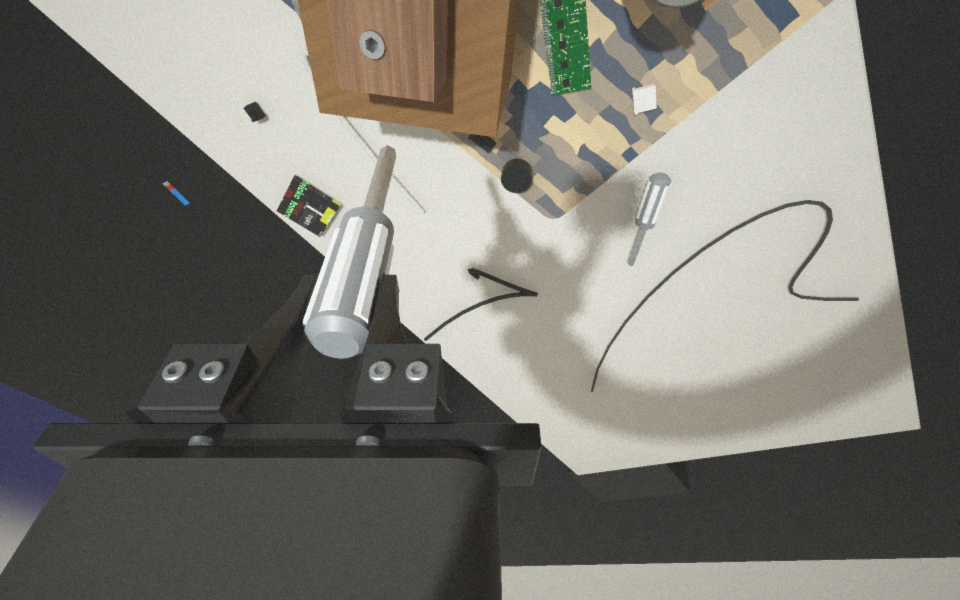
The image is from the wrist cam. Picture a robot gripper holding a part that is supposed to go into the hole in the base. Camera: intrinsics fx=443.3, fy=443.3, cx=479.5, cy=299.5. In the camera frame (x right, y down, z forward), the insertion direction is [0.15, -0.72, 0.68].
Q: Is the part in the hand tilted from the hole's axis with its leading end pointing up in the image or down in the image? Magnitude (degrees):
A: up, 1°
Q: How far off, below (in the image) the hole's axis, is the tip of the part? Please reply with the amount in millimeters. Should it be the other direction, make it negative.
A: 20.4
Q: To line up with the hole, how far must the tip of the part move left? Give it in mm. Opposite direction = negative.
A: 26.6
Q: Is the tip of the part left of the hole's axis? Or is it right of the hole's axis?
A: right
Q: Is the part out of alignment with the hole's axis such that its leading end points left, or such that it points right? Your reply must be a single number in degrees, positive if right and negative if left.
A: -8
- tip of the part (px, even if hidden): (388, 152)
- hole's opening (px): (371, 45)
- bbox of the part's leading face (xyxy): [382, 145, 395, 158]
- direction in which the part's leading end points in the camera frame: [0.00, -0.74, 0.68]
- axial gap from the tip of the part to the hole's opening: 70.1 mm
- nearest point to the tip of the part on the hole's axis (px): (318, 101)
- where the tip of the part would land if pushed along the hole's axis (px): (425, 89)
